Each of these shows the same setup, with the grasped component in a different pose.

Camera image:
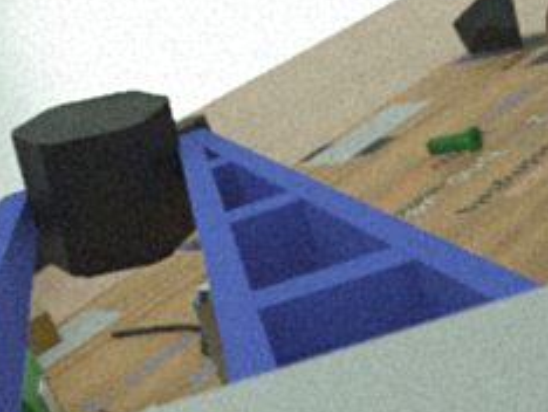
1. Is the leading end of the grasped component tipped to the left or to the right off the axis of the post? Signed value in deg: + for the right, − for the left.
-6

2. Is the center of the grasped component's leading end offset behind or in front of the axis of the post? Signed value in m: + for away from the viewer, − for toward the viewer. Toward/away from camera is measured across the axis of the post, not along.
0.002

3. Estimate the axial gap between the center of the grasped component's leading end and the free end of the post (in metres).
0.011 m

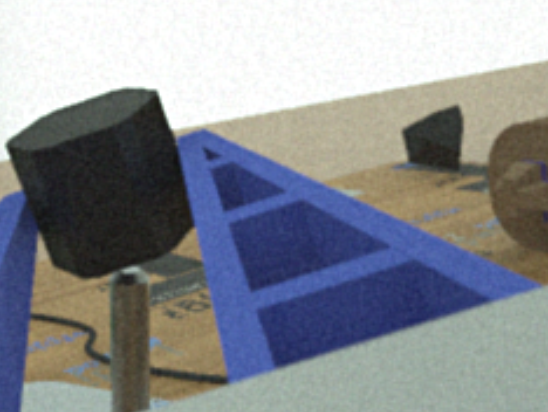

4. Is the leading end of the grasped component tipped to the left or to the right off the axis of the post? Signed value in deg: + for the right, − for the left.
19

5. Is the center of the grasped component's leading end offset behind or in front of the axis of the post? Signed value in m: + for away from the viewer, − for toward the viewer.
-0.004

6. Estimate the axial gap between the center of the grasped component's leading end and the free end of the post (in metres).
0.006 m

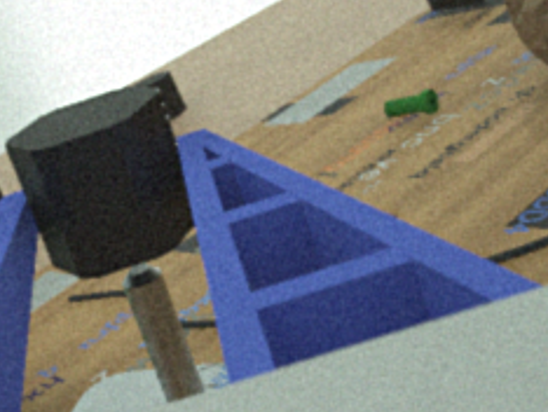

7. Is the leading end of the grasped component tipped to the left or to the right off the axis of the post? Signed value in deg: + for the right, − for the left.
0

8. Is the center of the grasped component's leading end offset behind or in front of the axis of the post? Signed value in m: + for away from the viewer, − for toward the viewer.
0.000

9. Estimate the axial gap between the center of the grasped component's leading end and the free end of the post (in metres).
0.005 m

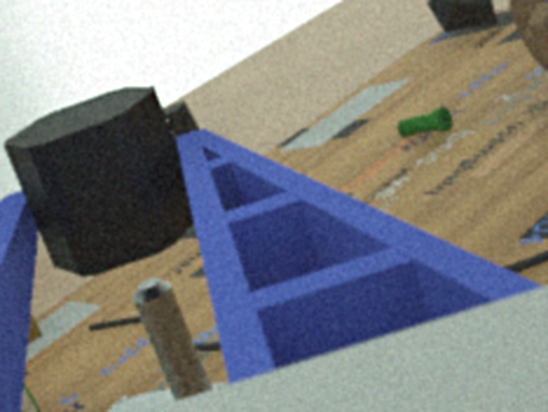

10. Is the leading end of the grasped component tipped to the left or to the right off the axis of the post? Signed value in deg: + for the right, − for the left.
-1

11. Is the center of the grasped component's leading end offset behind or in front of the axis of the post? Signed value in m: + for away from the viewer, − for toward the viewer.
-0.002

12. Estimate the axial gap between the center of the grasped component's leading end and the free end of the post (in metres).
0.009 m

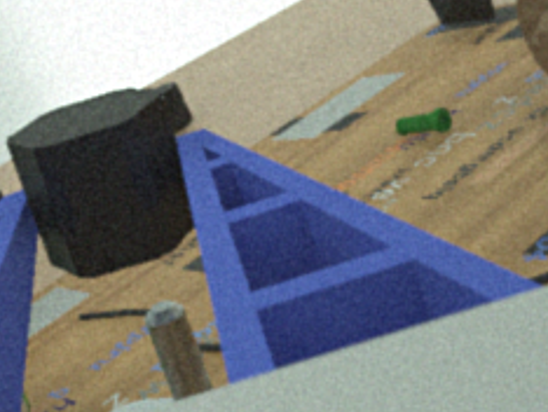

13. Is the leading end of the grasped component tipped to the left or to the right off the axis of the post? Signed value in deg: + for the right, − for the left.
-1

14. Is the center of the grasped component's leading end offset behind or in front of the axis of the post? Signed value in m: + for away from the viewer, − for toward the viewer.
0.004

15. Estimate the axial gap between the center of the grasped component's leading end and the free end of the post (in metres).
0.011 m

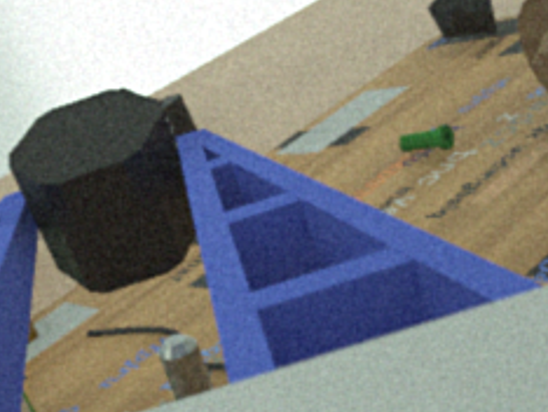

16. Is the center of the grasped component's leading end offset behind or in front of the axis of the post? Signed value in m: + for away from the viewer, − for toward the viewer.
0.004

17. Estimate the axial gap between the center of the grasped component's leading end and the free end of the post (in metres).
0.017 m

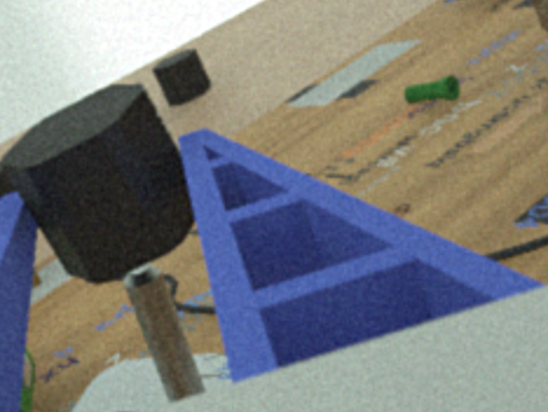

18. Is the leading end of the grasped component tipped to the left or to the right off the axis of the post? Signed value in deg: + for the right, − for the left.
9

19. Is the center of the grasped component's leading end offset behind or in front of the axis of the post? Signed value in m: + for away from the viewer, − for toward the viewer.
-0.004

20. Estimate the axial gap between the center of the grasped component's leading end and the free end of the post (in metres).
0.007 m

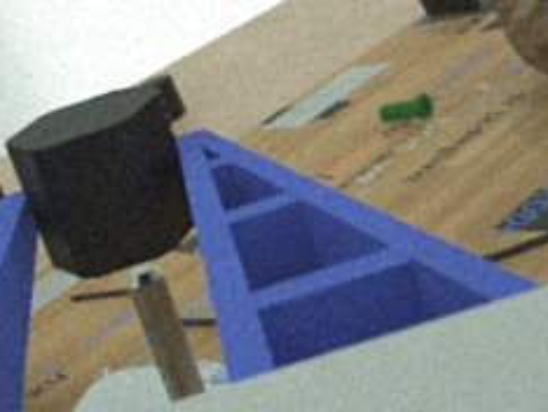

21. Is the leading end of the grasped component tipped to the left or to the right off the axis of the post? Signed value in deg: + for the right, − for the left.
0

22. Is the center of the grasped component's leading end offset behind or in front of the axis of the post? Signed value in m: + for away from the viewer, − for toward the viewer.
-0.008

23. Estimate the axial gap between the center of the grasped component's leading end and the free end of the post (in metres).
0.009 m
